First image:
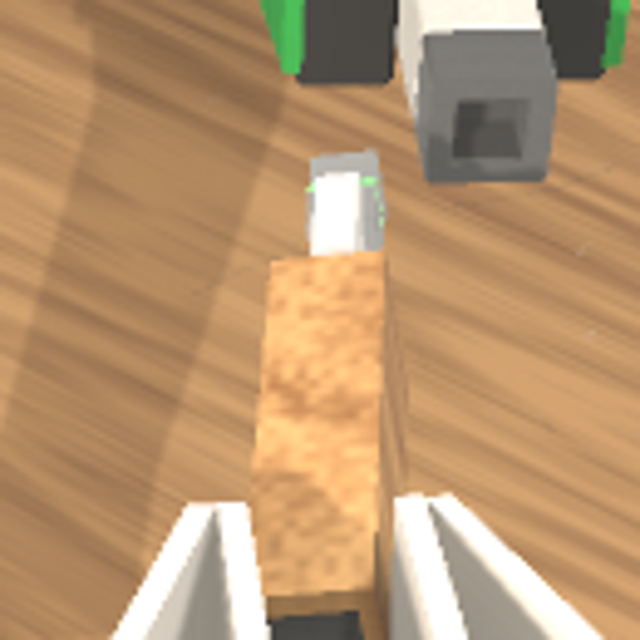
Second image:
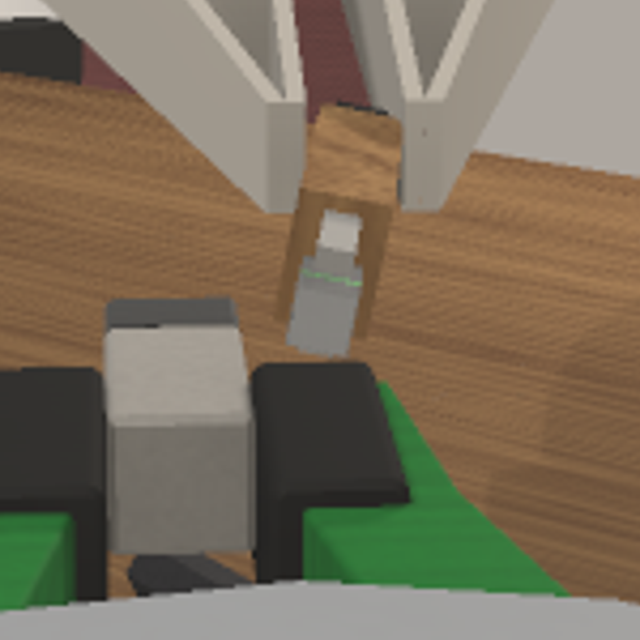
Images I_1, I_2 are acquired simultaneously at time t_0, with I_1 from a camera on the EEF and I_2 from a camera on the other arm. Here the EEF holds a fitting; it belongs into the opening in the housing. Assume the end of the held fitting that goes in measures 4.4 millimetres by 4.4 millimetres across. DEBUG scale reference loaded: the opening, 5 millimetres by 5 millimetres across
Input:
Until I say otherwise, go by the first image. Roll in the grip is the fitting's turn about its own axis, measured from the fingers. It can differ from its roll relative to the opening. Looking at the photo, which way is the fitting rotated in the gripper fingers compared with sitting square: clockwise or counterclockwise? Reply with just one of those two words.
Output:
counterclockwise
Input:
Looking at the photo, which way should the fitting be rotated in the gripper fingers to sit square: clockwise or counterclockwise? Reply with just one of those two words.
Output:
clockwise
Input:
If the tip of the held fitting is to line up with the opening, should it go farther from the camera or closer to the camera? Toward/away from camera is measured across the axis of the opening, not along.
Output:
farther
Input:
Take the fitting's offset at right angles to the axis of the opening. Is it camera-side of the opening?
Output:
Yes.
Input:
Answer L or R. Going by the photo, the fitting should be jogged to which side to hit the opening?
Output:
R
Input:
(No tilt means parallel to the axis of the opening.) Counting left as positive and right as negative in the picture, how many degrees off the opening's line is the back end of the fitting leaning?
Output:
8°
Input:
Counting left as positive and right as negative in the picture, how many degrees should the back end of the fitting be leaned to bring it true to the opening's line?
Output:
-8°
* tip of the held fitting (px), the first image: (348, 178)
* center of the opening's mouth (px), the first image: (490, 131)
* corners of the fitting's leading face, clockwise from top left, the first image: (311, 155), (376, 148), (385, 201), (321, 208)
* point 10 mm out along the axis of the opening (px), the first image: (512, 218)
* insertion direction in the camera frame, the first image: [-0.09, -0.69, 0.71]
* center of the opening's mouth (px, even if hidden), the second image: (171, 360)
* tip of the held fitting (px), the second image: (321, 322)
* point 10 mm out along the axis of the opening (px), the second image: (167, 317)
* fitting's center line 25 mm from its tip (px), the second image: (339, 229)
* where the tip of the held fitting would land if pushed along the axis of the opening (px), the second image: (328, 348)
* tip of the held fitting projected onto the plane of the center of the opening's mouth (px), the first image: (340, 127)
